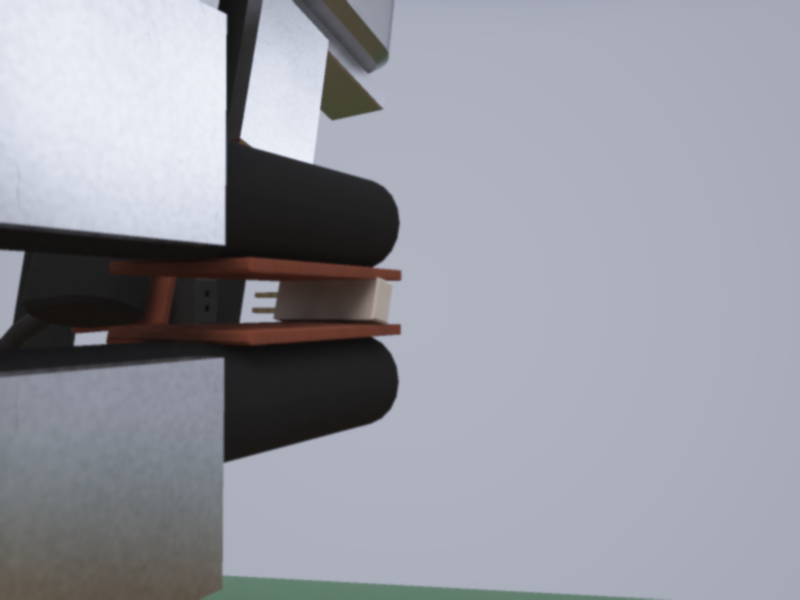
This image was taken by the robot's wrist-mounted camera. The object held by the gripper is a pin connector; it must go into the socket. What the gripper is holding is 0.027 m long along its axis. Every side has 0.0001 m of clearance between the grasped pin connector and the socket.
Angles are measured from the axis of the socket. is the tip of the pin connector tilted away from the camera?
yes

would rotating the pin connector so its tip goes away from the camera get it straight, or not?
no

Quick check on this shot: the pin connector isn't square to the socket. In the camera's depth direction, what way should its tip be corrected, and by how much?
Toward the camera, 11°

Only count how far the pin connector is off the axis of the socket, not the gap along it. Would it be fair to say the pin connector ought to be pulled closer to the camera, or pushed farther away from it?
pushed

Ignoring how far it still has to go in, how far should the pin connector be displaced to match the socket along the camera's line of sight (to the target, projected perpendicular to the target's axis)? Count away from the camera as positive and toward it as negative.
+1.8 mm

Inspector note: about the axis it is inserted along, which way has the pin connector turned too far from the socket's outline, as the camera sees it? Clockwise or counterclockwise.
clockwise

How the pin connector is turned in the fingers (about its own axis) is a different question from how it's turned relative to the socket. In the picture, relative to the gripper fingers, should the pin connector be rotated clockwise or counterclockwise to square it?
It should be rotated counterclockwise.

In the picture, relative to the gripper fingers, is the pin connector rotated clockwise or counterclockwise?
It's rotated clockwise.

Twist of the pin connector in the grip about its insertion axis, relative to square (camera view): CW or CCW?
CW
